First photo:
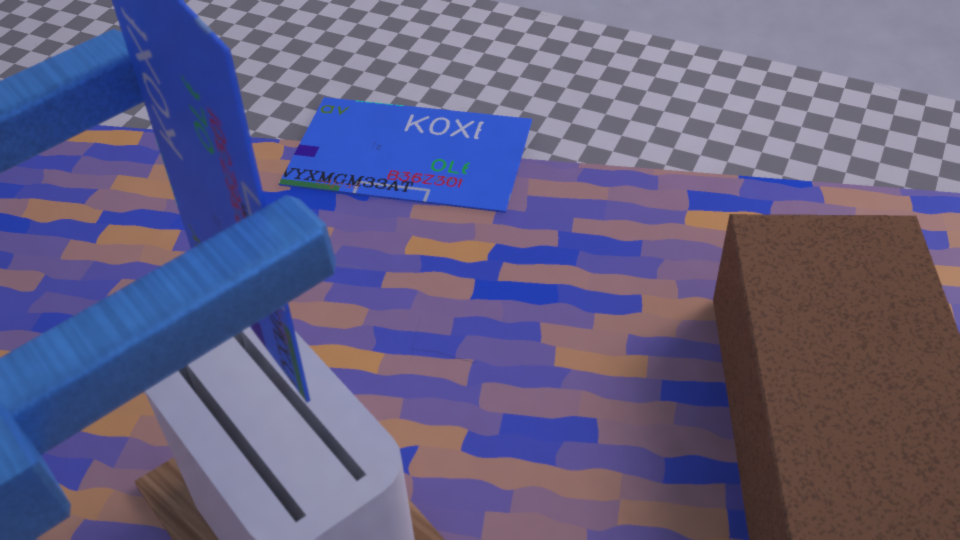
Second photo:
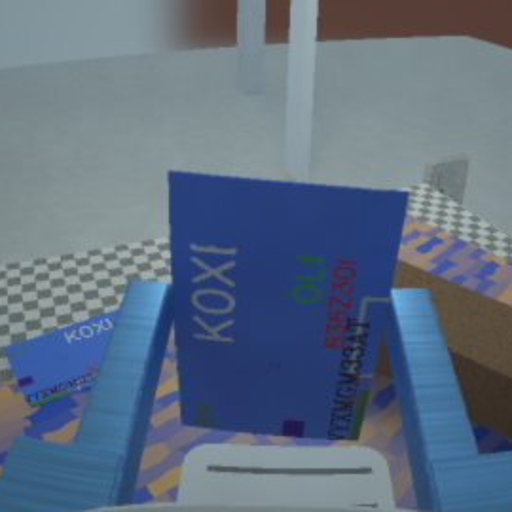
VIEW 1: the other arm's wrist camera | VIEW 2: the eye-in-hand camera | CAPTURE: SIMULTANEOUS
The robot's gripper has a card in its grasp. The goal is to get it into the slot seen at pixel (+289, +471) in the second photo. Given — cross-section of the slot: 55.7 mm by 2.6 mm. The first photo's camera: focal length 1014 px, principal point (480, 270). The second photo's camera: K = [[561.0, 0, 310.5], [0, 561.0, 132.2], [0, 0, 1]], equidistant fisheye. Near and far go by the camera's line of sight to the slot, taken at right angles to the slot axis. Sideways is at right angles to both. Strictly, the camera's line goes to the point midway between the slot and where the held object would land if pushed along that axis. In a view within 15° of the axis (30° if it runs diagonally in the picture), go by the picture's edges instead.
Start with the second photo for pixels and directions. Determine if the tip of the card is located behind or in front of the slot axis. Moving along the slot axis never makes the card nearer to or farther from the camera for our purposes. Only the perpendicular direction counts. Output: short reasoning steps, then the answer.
The second photo: leading end at (269, 434), slot at (289, 471)
The first photo: leading end at (246, 319), slot at (294, 399)
Let g be the gap along the axis, d the offset away from the second photo's camera, and s the offset to the right in the second photo
s ≈ -6.7 mm
In the second photo it looks 11.3 mm out along the axis: 0.57 g + 0.82 d + 0.02 s = 11.3
In the first photo it looks -5.2 mm across the axis (right is positive): 0.95 d + 0.33 s = -5.2
Solving: g = 24.6 mm, d = -3.1 mm
So: in front
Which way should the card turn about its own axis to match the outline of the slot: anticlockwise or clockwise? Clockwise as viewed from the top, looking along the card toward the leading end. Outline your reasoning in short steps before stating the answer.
Across its leading end, its midline runs from (186, 425) to (353, 439)
Matched to the slot, that would run from (185, 428) to (353, 436)
So it's rolled about 3° clockwise
So: anticlockwise
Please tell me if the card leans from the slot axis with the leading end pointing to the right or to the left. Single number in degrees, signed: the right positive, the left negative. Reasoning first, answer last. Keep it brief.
Leading end at (269, 434)
50 mm back along its center line: (278, 310)
If it were straight, that would be at (270, 310)
The difference has a component of 7.9 px to the right
At about 4.0 px/mm, that's 7.9 / 4.0 = 2.0 mm
Its top leans asin(2.0 / 50) = 2° that way, so its leading end points to the left
So: -2
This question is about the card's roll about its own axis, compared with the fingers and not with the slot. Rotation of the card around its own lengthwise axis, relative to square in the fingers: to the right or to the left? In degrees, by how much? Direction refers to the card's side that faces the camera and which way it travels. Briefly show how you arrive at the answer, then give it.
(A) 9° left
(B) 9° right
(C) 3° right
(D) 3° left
Across its leading end, its midline runs from (186, 425) to (353, 439)
Square in the fingers, that would run from (185, 428) to (353, 436)
So it's rolled about 3° to the left
So: D
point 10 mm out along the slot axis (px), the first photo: (286, 372)
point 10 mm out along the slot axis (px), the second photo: (290, 454)
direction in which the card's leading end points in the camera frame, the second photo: [-0.09, 0.94, 0.34]
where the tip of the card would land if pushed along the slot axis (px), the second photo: (269, 478)
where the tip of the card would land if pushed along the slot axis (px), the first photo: (267, 388)
